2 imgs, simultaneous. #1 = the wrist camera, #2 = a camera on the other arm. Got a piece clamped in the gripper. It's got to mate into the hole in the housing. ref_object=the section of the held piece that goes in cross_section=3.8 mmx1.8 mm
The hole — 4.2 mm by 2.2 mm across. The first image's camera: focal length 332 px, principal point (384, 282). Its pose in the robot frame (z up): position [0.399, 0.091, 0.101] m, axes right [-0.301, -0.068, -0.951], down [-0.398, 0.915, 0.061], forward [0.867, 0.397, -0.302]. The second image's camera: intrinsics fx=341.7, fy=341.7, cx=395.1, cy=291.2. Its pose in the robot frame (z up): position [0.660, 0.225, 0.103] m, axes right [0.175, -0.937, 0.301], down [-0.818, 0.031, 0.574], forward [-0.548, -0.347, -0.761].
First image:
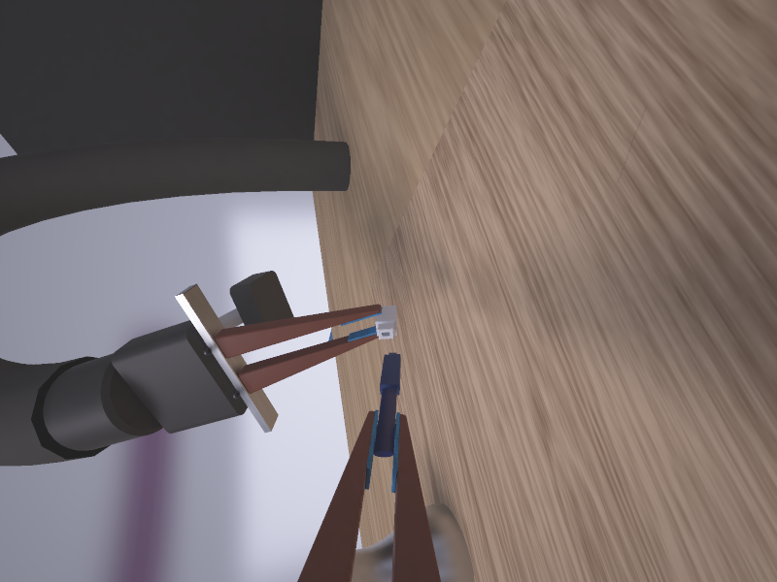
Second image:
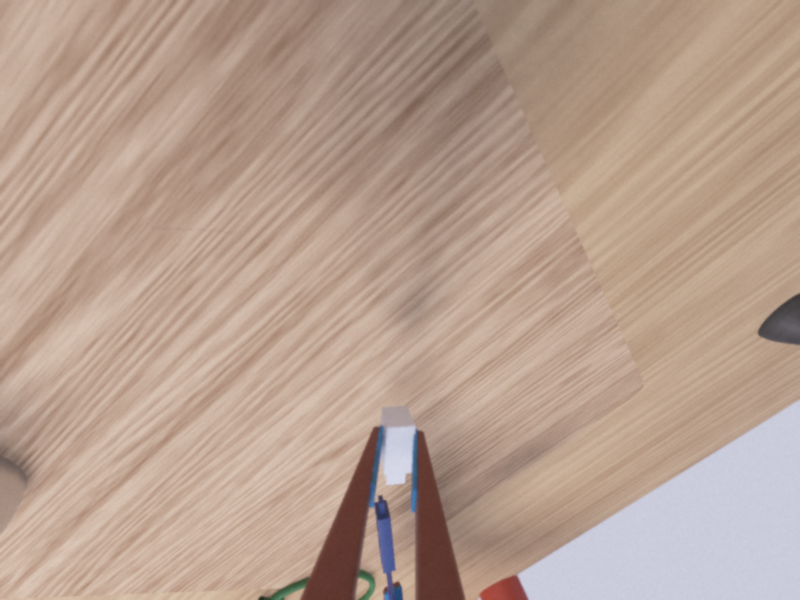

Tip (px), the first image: (393, 354)
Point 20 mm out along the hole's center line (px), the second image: (390, 520)
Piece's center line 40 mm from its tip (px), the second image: (389, 579)
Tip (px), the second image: (380, 499)
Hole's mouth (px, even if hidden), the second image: (393, 475)
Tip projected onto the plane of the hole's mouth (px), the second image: (382, 468)
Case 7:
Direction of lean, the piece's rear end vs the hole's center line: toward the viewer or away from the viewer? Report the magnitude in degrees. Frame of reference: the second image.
Away, 0.5°
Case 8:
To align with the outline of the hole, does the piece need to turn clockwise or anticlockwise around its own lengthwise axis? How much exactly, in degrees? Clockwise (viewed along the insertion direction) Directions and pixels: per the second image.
Hard to tell from this view: probably between 9.0° clockwise and 19.0° anticlockwise. A closer look or another angle would help.
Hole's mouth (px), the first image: (386, 334)
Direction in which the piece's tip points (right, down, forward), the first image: [0.07, -0.27, 0.96]
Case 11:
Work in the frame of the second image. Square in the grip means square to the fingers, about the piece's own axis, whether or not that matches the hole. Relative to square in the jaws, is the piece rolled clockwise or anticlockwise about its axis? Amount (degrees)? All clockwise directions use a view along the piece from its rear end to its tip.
Can't tell exactly from this view: somewhere between 12.0° clockwise and 16.0° anticlockwise. A closer look or another angle would help.
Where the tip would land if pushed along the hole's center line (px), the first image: (393, 339)
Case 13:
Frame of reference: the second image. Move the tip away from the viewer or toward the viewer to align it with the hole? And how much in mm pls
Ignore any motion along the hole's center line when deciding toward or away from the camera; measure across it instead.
Toward, 2.8 mm
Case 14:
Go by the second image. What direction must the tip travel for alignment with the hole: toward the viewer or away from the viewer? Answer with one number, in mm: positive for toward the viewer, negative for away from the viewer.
2.8
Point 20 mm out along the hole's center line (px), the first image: (384, 356)
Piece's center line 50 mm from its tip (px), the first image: (386, 421)
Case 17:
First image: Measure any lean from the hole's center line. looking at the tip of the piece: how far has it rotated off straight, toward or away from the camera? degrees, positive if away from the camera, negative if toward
+7.7°
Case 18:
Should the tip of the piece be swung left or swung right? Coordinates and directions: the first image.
It should be swung left.
